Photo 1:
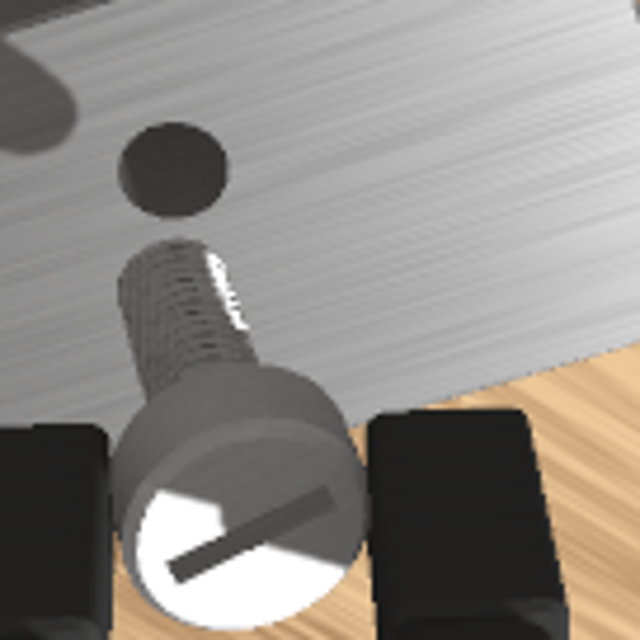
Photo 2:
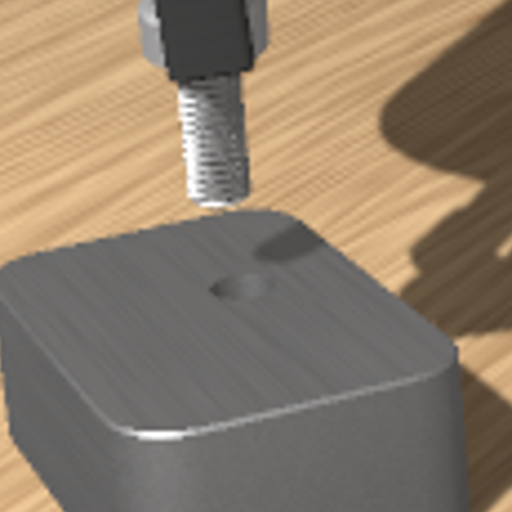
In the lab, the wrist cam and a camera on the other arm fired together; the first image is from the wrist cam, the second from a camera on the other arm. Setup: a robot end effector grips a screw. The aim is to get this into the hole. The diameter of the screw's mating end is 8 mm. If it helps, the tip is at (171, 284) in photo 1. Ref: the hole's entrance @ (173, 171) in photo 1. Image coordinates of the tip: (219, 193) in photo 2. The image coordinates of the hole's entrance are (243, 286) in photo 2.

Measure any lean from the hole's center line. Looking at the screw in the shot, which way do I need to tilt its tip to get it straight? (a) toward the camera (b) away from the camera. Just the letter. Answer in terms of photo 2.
a

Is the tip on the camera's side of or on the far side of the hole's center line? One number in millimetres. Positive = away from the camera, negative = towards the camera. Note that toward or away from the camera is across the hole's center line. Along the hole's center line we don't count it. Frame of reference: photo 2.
0

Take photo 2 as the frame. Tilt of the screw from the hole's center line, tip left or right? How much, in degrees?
0 deg

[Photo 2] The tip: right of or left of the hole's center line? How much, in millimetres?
2 mm left
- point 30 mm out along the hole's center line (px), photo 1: (171, 424)
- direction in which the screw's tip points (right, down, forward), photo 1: [-0.22, -0.35, 0.91]
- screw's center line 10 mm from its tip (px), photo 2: (213, 120)
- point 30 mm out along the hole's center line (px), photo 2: (220, 52)
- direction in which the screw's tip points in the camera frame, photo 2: [0.09, 0.87, 0.48]
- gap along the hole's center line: 12 mm
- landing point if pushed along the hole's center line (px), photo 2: (229, 287)
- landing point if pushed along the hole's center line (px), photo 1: (172, 190)
